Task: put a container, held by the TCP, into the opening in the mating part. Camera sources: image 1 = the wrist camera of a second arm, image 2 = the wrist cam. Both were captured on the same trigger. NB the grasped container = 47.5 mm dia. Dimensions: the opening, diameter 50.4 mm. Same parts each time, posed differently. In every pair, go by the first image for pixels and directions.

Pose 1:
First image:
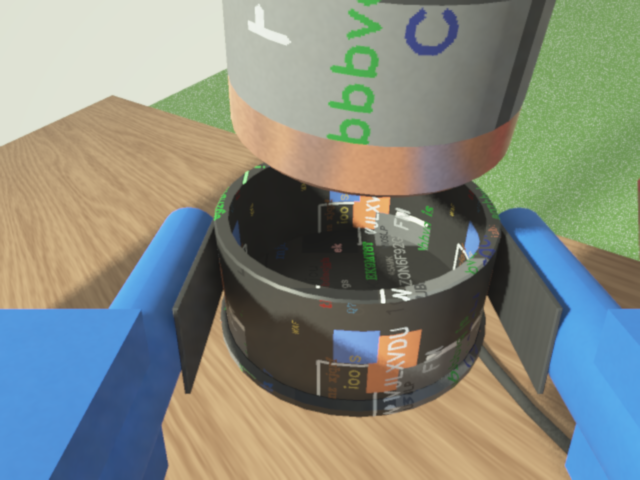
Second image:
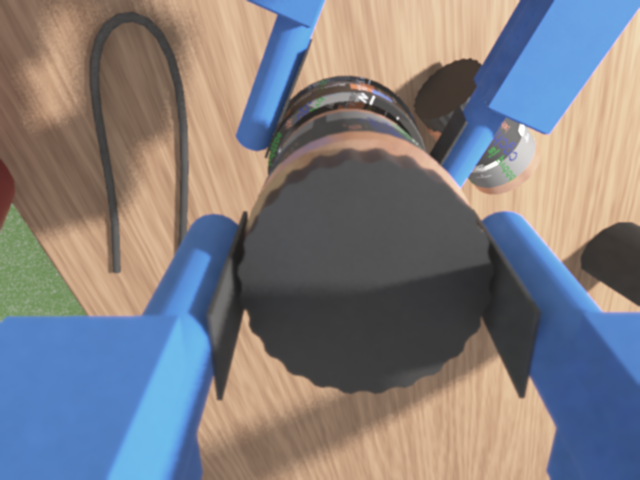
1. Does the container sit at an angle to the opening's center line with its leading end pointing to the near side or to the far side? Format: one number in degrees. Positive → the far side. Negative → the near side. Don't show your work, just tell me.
6

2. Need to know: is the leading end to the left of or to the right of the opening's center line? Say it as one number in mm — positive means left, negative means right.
-1.7

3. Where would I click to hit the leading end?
(369, 122)

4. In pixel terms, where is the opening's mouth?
(356, 206)

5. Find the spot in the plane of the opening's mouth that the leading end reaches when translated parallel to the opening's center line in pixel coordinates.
(364, 212)

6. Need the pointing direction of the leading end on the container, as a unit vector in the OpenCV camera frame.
[-0.04, 0.75, 0.66]

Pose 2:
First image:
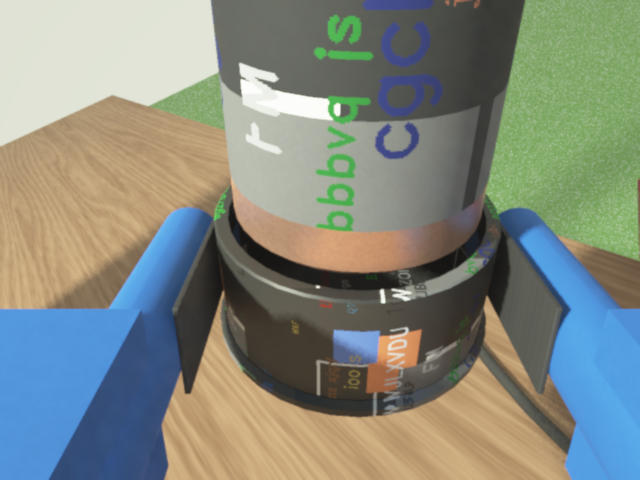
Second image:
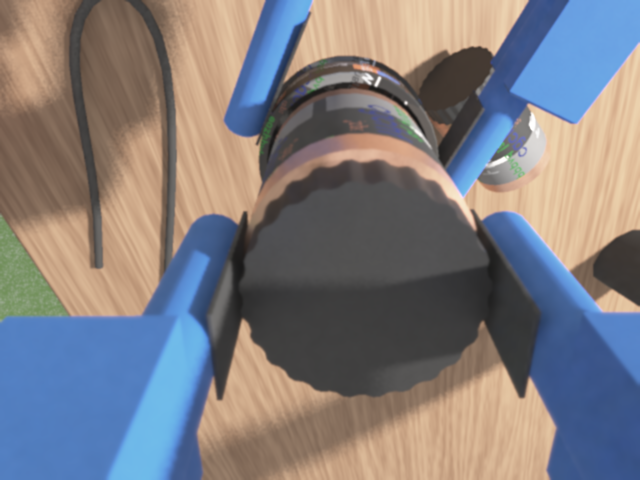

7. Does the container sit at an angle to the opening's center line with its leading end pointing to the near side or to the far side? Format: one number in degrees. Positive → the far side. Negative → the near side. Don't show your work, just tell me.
0

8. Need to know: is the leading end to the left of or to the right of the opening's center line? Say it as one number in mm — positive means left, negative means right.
0.0

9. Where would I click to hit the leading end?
(356, 204)

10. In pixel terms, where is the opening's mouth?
(356, 206)

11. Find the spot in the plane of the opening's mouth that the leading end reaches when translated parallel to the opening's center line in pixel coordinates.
(356, 206)

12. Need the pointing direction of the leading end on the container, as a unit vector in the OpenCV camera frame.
[0.00, 0.82, 0.58]
